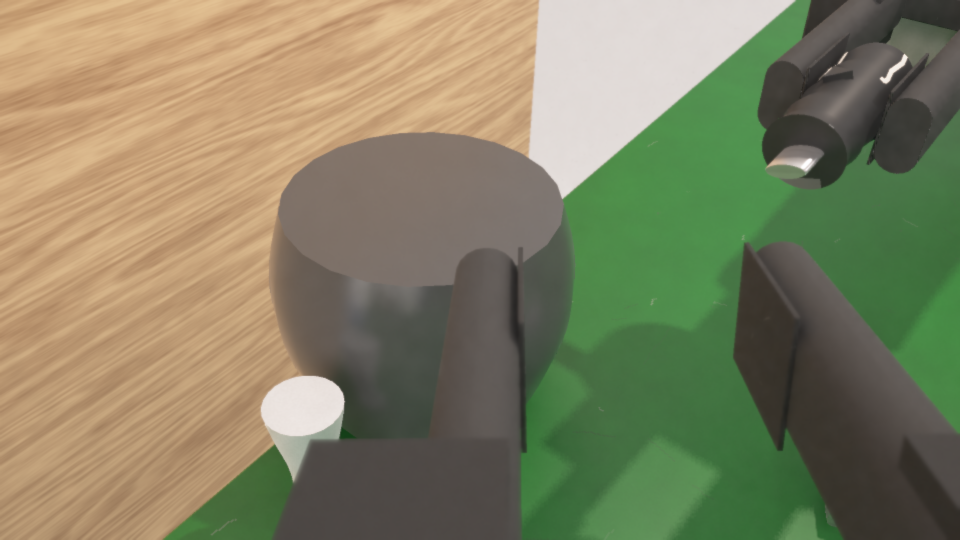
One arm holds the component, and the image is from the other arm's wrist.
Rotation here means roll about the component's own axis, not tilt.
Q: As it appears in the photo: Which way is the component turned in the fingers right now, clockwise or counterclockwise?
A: counterclockwise

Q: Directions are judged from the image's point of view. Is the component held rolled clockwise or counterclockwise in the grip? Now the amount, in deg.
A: counterclockwise, 20°

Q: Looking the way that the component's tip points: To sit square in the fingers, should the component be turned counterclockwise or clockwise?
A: counterclockwise

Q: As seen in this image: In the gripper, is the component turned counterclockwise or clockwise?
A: counterclockwise
